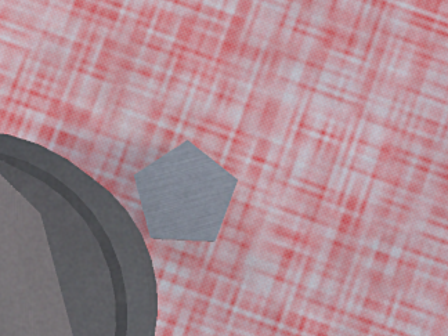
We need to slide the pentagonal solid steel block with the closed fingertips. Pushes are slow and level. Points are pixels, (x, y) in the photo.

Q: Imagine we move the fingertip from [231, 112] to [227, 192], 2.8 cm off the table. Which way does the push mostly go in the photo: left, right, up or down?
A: down

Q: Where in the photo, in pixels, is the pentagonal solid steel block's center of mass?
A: [185, 197]

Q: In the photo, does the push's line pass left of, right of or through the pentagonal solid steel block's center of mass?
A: Right of it

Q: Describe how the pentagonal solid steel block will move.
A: It slides, and turns clockwise by about 20° (seen from above).
